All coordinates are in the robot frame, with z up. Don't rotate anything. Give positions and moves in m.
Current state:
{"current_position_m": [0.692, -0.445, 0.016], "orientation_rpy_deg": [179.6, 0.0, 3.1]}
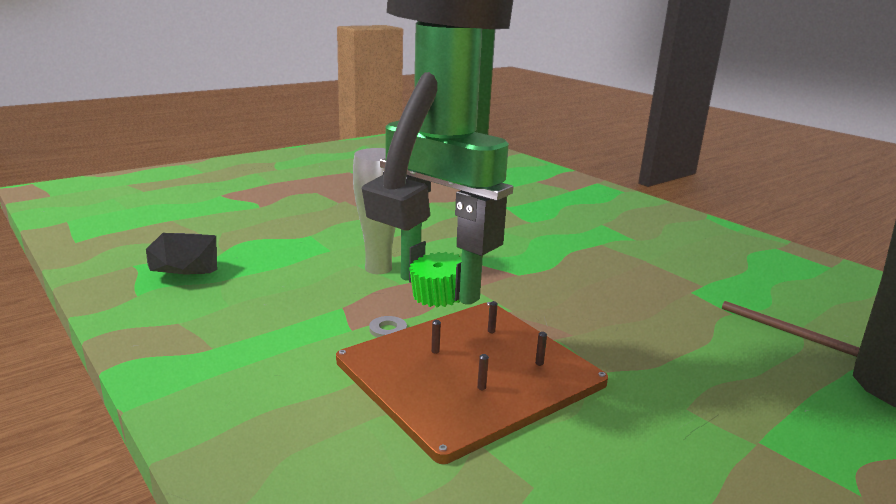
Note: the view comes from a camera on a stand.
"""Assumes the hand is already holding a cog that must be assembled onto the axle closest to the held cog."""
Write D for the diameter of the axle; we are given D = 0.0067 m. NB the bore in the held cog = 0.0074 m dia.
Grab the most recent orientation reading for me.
[179.6, 0.0, 3.1]
